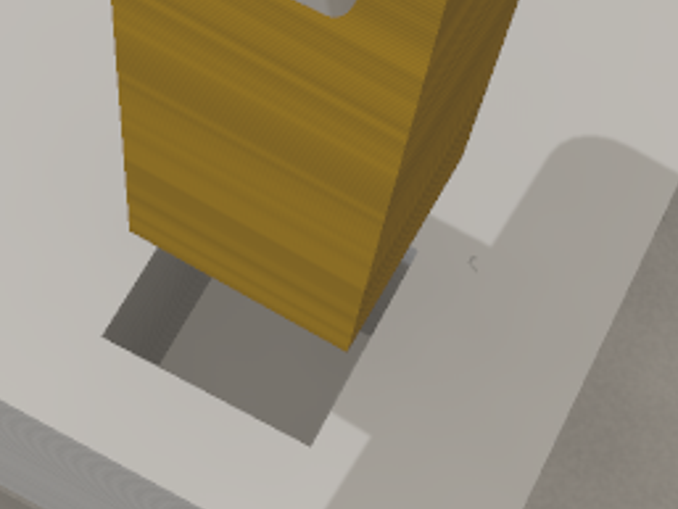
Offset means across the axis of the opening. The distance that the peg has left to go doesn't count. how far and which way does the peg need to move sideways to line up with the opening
2.7 mm left

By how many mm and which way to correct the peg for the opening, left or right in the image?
2.7 mm left

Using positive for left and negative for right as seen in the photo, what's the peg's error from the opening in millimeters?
-2.7 mm

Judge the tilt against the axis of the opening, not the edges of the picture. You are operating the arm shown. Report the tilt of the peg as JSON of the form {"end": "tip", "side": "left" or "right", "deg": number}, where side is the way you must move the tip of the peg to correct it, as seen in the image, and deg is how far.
{"end": "tip", "side": "right", "deg": 2}

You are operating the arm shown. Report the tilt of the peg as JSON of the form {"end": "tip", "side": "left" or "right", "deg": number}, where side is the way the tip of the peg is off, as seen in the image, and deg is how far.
{"end": "tip", "side": "left", "deg": 2}

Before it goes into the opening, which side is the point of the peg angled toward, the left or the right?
It's angled toward the left.

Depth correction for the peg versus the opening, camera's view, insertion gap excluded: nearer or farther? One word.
nearer

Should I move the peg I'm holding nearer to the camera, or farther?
I should move it nearer.
